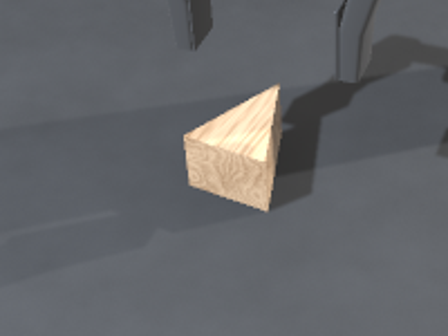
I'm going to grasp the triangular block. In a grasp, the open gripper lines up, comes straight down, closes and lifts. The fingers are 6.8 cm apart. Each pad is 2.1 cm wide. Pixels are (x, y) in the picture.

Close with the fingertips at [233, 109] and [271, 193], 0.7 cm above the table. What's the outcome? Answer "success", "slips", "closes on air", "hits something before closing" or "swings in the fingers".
hits something before closing
